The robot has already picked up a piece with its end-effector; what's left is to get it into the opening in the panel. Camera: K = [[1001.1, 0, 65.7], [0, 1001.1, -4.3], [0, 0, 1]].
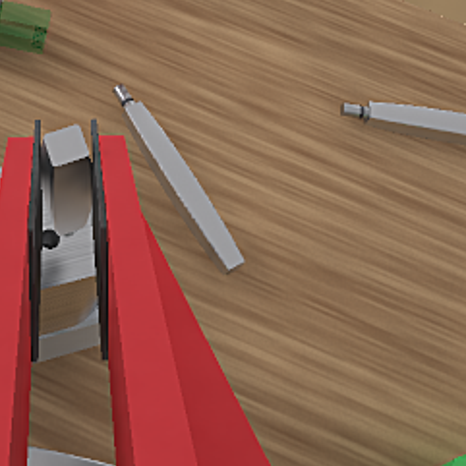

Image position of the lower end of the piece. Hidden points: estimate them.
(67, 227)

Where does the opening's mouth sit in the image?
(49, 239)

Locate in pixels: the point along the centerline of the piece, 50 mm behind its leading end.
(66, 163)

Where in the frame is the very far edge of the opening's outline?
(52, 229)

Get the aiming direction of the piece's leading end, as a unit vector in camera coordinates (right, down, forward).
[0.00, 0.41, 0.91]

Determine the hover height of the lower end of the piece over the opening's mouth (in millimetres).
10.2 mm

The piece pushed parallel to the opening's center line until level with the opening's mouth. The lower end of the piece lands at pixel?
(60, 247)

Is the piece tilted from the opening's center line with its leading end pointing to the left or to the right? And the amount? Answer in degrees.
Right, 4°

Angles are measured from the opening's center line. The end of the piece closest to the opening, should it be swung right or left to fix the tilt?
It should be swung left.

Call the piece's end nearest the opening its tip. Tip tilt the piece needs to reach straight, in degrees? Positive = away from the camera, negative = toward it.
-15°

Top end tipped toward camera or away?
toward

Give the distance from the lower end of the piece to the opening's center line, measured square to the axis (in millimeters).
2.9 mm

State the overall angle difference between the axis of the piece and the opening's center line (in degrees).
15°
